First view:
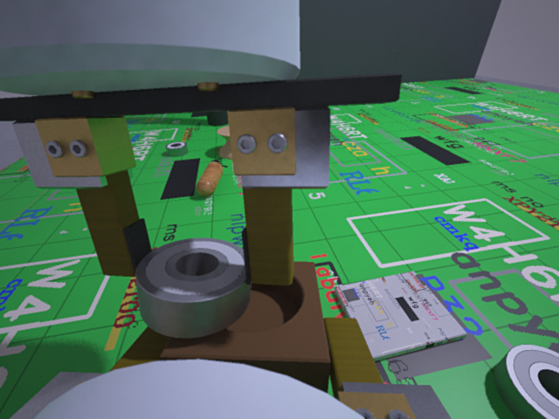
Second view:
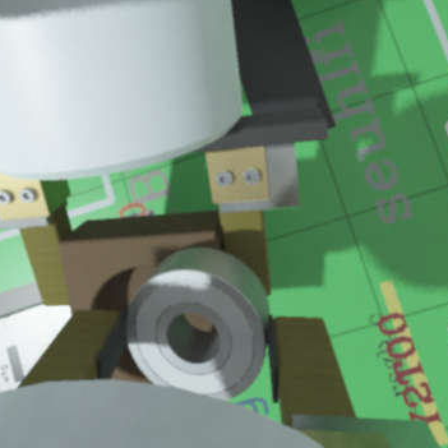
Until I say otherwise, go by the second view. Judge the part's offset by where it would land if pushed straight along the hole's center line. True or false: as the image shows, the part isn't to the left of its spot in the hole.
True

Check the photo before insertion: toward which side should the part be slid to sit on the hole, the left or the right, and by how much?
The left, 15 mm

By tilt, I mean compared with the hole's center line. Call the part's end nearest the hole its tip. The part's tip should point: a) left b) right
a

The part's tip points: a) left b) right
b

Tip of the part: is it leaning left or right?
Right.

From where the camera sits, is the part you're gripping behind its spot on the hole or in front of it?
In front

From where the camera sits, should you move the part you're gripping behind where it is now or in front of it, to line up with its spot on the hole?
Behind

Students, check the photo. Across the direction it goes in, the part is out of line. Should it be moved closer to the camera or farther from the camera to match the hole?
Farther
